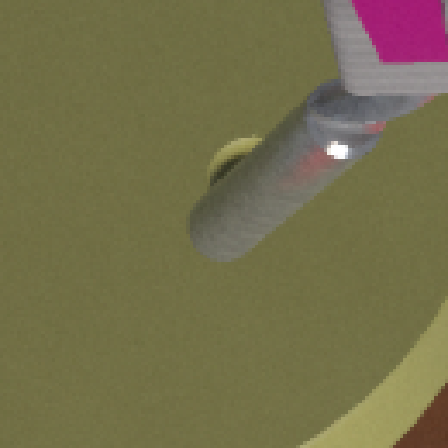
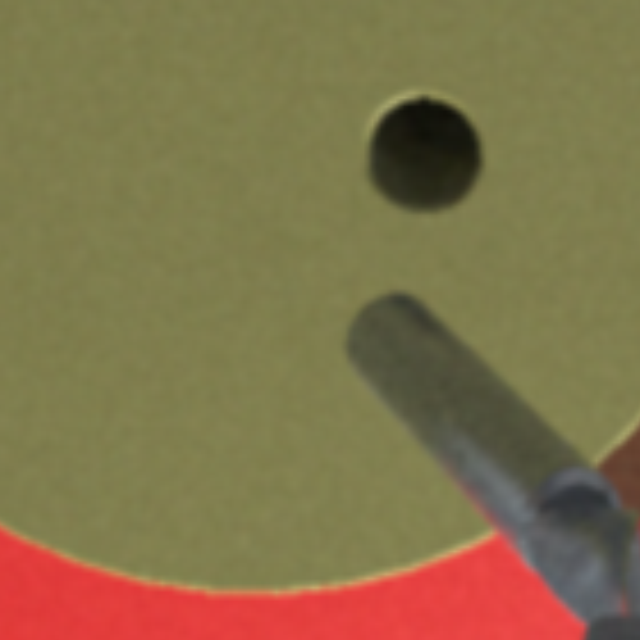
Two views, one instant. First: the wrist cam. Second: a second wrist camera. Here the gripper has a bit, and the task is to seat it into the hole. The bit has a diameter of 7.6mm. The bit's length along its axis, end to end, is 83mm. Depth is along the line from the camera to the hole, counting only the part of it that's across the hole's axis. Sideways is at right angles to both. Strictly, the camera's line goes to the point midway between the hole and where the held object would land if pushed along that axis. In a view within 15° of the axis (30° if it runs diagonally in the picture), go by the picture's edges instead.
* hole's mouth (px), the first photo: (250, 177)
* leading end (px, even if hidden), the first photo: (219, 229)
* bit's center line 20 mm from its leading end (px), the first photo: (282, 173)
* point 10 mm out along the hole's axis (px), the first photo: (237, 142)
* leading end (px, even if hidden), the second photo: (388, 336)
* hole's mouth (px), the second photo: (423, 153)
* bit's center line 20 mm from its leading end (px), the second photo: (479, 430)
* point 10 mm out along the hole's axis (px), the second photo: (407, 182)
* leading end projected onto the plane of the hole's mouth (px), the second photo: (411, 288)
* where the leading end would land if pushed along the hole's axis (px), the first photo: (237, 271)

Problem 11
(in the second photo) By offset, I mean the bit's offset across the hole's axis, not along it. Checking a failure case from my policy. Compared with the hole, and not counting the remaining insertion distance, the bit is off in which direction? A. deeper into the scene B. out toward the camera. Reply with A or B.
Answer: A

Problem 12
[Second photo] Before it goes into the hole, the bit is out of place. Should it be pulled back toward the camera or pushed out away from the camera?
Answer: Pulled back

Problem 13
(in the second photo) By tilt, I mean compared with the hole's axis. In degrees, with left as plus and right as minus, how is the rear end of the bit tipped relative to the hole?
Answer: -26°

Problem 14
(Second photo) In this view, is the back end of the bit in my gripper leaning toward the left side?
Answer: No
